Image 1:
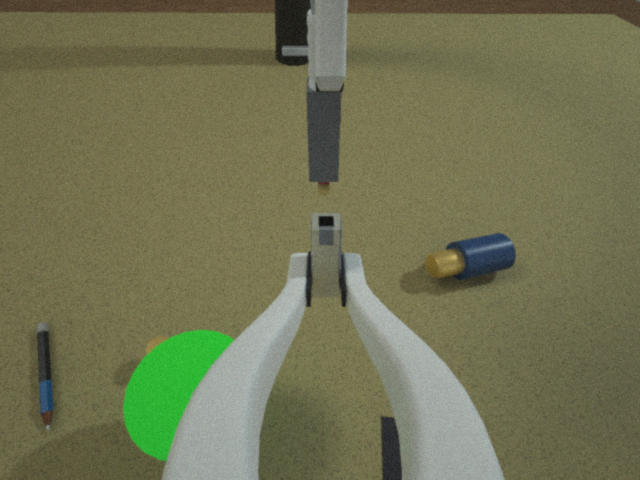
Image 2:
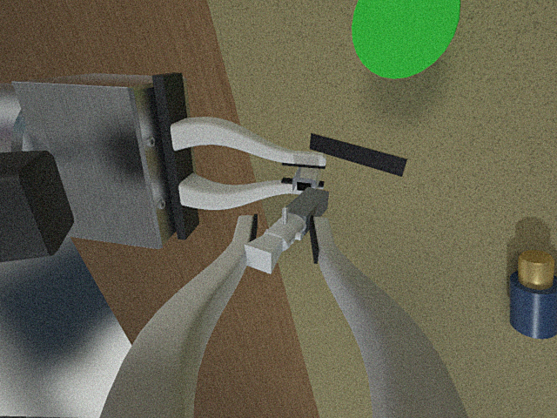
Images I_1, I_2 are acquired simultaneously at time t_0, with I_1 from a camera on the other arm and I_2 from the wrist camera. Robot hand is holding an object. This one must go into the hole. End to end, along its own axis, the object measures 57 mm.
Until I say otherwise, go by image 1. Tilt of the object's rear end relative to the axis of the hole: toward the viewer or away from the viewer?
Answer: Toward
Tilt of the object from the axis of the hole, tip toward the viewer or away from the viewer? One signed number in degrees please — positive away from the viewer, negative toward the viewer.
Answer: 14
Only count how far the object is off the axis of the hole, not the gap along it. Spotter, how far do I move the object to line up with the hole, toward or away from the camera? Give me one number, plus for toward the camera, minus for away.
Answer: +10 mm
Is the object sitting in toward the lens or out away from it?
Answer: out
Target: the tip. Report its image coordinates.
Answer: x=323, y=190
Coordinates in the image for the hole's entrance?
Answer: x=326, y=221
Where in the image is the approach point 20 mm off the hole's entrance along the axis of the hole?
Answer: x=326, y=152
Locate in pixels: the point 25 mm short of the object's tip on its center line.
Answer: x=323, y=110
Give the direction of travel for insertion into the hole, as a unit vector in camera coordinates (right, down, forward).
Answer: [0.00, 0.87, 0.49]
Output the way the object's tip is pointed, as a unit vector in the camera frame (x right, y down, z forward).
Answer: [0.01, 0.72, 0.69]
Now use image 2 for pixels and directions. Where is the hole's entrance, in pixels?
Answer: x=303, y=186
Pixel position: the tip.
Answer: x=322, y=192
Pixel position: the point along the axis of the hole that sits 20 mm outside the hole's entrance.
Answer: x=296, y=205
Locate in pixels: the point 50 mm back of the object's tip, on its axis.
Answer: x=269, y=247
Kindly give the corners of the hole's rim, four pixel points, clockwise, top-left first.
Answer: x=297, y=182, x=311, y=183, x=310, y=191, x=296, y=190
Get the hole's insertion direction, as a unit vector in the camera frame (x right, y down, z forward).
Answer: [0.23, -0.45, 0.86]
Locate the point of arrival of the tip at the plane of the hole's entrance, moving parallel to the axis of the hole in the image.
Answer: x=324, y=187
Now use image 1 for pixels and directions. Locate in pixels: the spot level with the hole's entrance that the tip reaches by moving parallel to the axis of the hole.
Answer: x=323, y=207
